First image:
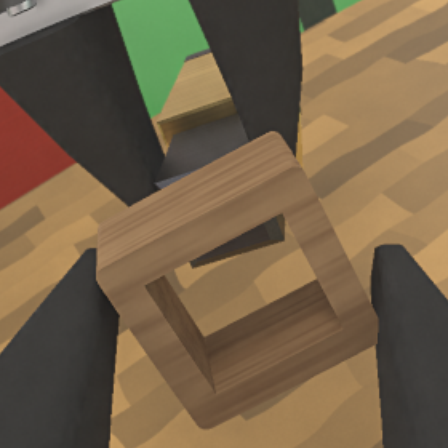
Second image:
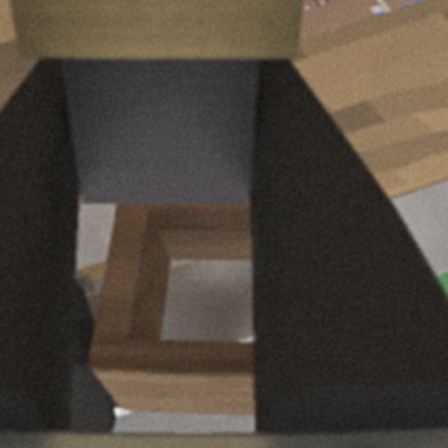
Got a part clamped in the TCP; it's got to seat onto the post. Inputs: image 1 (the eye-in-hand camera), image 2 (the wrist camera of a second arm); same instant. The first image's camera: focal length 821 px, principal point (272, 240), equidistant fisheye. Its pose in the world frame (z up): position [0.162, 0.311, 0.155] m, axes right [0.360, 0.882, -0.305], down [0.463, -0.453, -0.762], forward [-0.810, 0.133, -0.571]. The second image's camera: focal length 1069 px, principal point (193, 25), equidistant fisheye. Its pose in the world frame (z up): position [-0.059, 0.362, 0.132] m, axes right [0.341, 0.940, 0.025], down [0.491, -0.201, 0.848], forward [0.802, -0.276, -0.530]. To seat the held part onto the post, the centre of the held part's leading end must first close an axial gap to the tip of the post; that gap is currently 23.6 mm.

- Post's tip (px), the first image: (219, 217)
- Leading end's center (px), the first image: (231, 257)
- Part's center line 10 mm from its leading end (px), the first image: (241, 290)
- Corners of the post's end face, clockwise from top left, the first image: (167, 194), (243, 170), (270, 239), (197, 261)
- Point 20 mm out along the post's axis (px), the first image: (209, 274)
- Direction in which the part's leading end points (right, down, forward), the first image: [-0.18, -0.41, 0.90]
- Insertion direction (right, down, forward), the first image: [0.02, -0.45, 0.89]
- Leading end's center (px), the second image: (209, 273)
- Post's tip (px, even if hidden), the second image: (167, 147)
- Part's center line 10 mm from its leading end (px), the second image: (222, 305)
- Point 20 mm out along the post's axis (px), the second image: (170, 237)
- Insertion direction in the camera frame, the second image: [0.00, -0.67, -0.74]
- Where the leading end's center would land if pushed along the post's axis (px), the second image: (211, 171)
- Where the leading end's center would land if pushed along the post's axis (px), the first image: (240, 192)

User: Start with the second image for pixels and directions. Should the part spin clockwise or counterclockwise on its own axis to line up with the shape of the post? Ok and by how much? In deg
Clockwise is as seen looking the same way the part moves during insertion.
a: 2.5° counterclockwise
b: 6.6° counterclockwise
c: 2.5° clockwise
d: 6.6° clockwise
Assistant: d

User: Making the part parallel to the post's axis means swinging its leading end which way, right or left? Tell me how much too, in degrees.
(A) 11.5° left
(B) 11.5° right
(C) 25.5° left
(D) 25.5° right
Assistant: B

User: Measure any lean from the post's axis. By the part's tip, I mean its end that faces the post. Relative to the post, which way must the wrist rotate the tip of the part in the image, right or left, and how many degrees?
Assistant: Right, 11.5 degrees

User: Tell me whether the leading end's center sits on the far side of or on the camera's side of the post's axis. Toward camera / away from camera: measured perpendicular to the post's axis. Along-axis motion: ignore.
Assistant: Camera's side

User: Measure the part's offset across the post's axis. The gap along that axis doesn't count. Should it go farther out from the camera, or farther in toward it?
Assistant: Farther out from the camera, 3.3 mm.

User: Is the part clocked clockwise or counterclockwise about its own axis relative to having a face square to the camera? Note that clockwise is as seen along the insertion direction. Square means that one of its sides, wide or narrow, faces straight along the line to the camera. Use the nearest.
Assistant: Counterclockwise

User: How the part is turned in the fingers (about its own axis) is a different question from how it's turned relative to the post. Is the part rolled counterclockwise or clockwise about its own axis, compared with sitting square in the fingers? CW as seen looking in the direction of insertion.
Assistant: Counterclockwise

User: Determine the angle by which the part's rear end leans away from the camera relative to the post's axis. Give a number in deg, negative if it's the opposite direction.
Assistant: 1.5

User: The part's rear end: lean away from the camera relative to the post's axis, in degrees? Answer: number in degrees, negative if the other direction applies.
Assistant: 1.5

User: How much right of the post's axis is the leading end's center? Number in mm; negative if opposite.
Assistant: 5.0

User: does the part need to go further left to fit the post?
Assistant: yes
